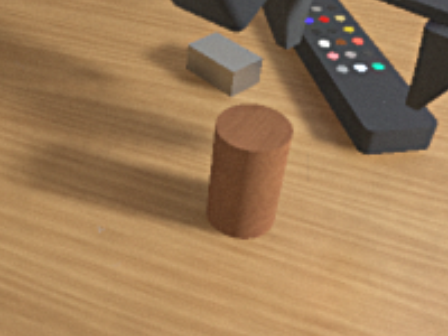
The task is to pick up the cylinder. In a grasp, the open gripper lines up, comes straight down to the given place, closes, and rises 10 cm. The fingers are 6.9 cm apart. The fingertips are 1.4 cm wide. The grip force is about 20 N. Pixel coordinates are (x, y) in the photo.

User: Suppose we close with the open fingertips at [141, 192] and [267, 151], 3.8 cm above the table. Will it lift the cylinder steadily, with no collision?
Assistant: No.
